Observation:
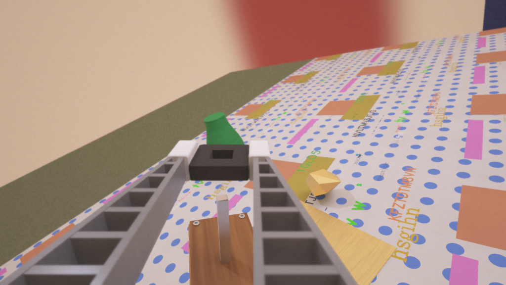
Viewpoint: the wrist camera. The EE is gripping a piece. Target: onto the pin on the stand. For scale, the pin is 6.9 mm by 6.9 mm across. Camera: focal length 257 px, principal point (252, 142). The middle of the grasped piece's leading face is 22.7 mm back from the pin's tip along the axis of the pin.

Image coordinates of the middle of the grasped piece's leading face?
(222, 168)
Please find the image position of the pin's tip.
(222, 197)
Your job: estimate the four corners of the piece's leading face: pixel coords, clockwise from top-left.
(200, 157), (249, 157), (248, 181), (189, 181)
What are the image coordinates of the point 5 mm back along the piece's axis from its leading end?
(222, 160)
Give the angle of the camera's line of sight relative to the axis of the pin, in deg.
57
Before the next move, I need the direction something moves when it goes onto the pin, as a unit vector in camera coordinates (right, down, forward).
[0.00, 0.93, 0.37]
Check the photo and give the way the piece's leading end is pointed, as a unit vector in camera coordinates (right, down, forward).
[0.00, 0.94, 0.35]
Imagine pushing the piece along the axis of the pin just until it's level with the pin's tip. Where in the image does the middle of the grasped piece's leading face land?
(224, 201)
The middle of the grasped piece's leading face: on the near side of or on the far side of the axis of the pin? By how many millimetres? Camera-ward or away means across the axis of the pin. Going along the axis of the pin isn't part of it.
4.9 mm to the near side
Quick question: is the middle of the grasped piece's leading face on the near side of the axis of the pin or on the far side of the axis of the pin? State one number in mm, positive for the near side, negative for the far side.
4.9
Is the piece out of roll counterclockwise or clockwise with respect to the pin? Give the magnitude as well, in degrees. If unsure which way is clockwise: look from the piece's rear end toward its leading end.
14° clockwise
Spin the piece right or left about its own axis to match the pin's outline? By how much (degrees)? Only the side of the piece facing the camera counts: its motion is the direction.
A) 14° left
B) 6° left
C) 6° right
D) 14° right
D
